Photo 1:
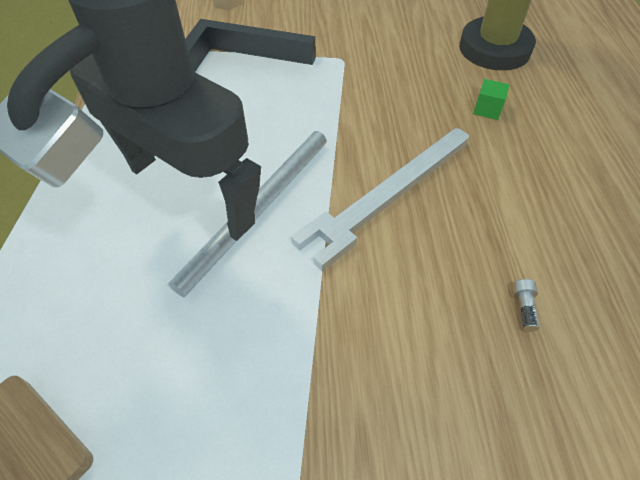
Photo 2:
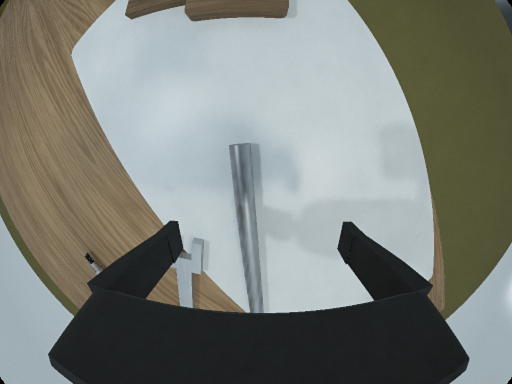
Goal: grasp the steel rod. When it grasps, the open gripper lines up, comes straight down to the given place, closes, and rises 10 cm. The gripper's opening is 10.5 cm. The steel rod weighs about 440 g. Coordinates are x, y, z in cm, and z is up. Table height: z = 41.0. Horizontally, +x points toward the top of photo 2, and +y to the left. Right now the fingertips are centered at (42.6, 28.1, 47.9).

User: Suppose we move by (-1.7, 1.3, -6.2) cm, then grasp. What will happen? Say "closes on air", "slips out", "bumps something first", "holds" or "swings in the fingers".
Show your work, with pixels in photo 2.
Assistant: Open fingertips: (194, 216) and (301, 218)
Their height above the table: 0.6 cm
Way in: clear.
The fingers overlap it by 1.2 cm from their tips.
Width at the pads: 1.9 cm
Once gripped, the pads press on it head-on.
Weight: about 440 g
Center of mass: (250, 253), 4.0 cm horizontally from the middle of where it's gripped
The pads can hold that.
Answer: holds
